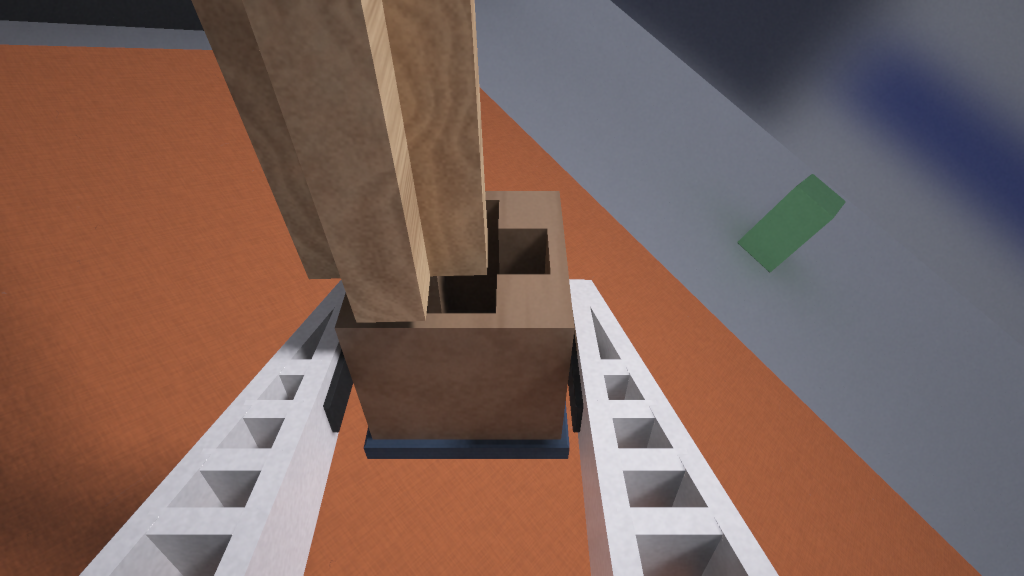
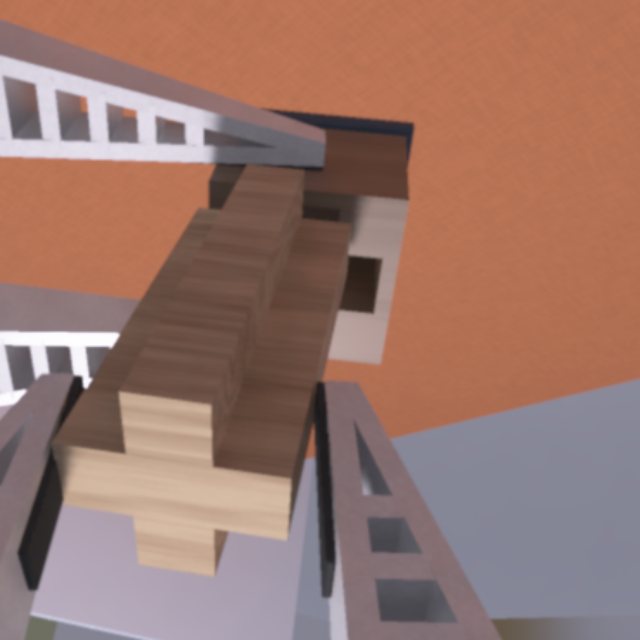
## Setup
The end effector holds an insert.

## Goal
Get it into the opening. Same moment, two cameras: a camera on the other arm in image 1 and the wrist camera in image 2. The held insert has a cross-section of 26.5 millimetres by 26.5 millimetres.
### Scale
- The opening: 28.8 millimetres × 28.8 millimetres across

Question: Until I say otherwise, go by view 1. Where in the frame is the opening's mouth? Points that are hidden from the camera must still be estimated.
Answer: [462, 250]
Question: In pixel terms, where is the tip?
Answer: [401, 254]
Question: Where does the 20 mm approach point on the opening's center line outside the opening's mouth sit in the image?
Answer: [453, 141]
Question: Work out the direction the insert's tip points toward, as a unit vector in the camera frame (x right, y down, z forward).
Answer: [0.01, 0.67, 0.74]
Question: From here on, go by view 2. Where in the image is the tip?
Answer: [273, 241]
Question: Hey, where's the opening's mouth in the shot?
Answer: [300, 278]
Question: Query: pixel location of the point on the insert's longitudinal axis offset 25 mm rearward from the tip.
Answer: [242, 315]
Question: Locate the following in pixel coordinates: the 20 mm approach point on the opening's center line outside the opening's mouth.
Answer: [289, 339]
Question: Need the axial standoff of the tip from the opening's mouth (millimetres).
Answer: 3.5
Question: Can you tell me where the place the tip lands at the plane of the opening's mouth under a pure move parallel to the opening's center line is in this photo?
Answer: [275, 232]
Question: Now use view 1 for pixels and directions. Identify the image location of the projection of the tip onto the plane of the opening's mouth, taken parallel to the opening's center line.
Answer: [404, 271]
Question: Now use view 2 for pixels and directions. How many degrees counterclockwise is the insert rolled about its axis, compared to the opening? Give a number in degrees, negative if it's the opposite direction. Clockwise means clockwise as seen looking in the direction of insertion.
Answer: +1
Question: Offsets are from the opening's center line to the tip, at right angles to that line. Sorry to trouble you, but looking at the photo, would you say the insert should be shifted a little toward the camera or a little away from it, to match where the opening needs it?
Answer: away
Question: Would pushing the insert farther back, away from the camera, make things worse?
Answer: No
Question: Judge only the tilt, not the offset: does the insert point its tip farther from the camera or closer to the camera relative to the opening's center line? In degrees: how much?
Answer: 0 deg
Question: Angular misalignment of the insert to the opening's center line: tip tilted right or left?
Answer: Right
